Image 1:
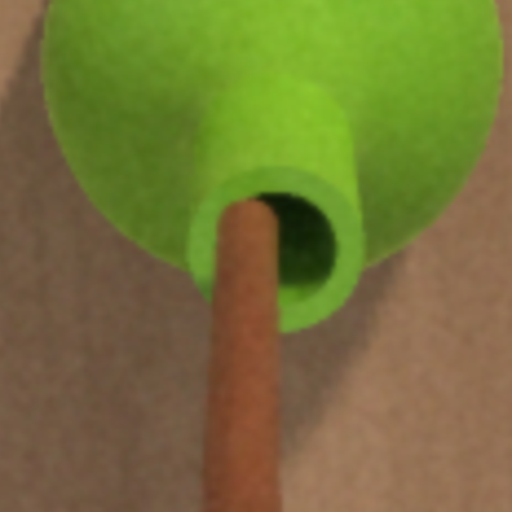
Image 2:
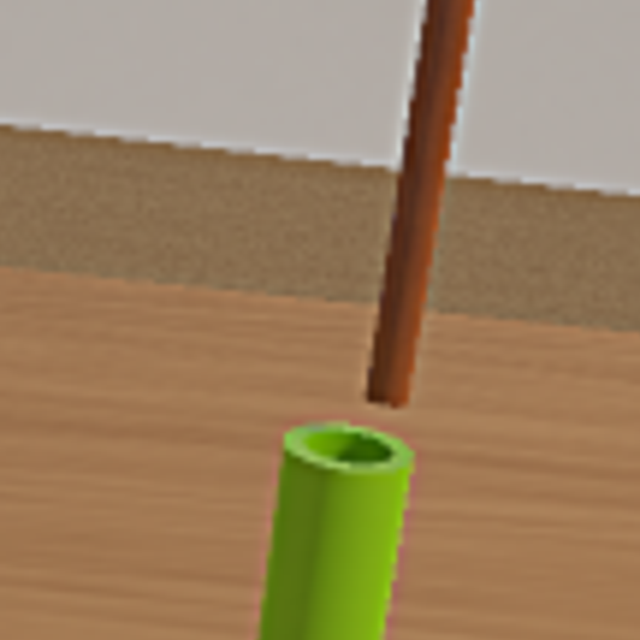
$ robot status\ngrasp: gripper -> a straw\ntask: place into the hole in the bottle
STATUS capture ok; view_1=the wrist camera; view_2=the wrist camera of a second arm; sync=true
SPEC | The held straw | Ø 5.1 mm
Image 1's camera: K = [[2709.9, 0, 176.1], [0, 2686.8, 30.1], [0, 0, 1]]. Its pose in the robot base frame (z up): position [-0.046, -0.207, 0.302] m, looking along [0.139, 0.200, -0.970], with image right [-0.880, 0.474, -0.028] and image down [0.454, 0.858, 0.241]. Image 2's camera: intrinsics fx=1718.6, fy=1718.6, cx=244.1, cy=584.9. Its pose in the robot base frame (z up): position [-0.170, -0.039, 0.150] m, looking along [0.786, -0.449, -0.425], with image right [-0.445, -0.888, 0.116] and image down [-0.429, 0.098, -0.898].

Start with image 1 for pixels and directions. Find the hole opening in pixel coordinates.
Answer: [276, 249]
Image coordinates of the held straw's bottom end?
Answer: [247, 227]
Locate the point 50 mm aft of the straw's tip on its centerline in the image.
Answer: [241, 464]
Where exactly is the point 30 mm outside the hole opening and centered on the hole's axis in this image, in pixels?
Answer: [279, 377]
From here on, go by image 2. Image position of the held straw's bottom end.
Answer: [386, 399]
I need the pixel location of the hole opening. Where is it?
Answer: [348, 447]
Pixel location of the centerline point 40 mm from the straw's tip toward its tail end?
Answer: [443, 41]
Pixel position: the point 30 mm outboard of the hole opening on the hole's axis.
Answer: [387, 187]
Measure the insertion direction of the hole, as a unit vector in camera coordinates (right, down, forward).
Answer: [-0.12, 0.90, 0.42]
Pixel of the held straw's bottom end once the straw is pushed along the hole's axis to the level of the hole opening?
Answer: [379, 443]
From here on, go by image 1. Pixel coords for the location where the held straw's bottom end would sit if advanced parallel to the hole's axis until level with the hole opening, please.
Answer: [247, 208]
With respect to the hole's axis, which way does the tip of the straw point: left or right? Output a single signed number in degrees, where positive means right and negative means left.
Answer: 0.3
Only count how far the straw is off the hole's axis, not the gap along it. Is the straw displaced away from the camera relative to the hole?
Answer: No
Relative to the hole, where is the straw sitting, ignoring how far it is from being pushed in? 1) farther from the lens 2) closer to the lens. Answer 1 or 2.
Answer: 2
